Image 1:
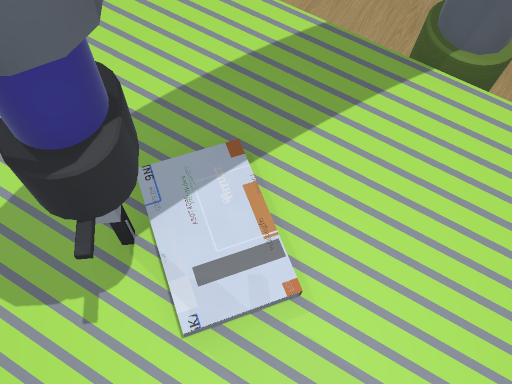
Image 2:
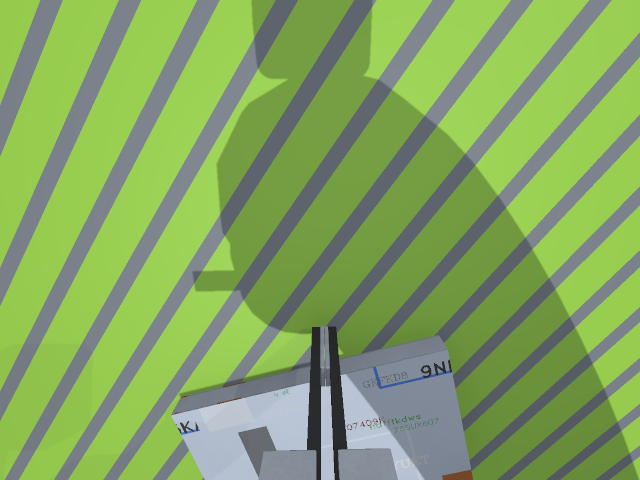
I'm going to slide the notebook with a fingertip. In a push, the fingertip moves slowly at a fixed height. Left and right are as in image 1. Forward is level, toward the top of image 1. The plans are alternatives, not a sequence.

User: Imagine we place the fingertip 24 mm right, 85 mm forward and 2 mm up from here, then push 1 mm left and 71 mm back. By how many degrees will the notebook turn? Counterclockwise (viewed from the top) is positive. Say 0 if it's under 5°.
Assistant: 23

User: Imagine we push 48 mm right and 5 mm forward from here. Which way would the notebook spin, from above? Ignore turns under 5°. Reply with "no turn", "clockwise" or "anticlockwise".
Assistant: no turn

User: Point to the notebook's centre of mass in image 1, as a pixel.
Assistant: (214, 229)

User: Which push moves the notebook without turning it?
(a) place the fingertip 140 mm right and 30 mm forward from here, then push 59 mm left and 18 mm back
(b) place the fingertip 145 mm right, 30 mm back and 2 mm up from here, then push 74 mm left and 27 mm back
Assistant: (a)

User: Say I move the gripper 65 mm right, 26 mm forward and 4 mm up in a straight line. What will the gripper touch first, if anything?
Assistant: The notebook

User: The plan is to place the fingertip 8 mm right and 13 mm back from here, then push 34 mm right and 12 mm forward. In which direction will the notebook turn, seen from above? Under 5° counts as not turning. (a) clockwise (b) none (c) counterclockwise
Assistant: b

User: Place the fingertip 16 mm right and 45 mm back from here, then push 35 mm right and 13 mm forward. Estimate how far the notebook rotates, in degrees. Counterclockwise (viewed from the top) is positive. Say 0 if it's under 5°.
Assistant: 12

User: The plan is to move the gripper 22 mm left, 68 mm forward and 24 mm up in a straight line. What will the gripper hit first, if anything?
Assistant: Nothing

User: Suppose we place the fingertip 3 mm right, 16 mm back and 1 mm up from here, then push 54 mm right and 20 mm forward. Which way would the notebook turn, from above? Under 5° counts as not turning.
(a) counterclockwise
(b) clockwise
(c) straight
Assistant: c

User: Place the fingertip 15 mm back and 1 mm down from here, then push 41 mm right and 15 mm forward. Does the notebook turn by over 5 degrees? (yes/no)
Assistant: no

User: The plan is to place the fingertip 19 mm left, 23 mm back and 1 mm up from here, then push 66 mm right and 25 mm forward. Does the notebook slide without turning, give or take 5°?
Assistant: Yes.

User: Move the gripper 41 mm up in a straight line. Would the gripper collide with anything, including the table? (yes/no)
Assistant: no
